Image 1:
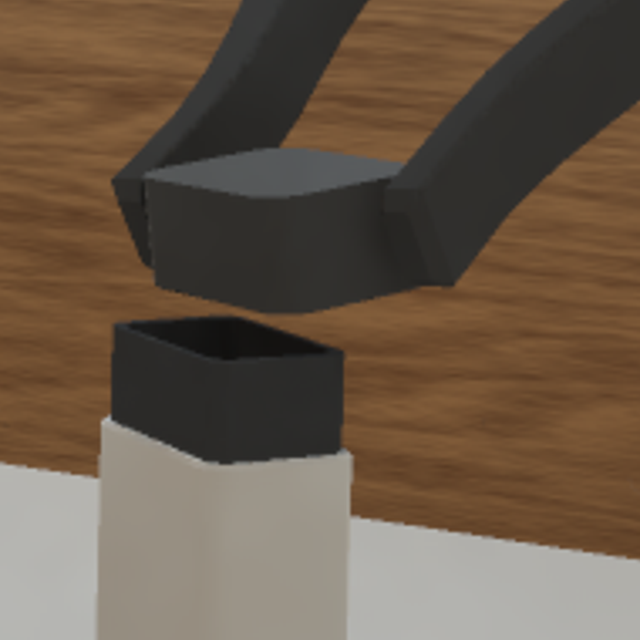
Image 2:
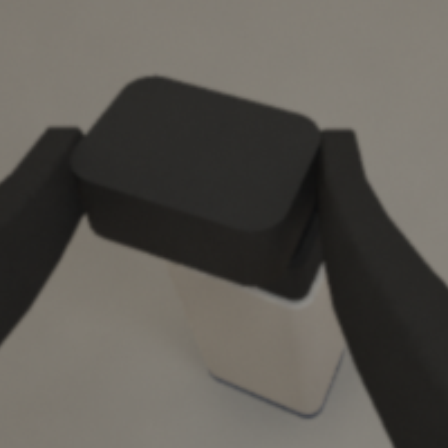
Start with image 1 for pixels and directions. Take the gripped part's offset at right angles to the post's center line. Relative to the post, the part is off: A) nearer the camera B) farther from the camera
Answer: B

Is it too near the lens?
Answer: No

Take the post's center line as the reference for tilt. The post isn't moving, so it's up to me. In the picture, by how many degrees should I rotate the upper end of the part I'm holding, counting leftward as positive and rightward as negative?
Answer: -7°

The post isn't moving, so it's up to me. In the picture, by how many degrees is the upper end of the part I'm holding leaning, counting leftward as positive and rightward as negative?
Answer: 7°

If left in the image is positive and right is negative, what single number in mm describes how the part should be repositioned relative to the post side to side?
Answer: +7.9 mm

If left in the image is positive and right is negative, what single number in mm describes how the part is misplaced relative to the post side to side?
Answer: -7.9 mm

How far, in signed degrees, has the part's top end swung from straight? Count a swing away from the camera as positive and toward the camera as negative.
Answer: -3°

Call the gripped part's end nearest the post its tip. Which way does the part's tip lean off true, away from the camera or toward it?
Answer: Away

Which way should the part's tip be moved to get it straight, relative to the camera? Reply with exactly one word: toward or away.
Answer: toward
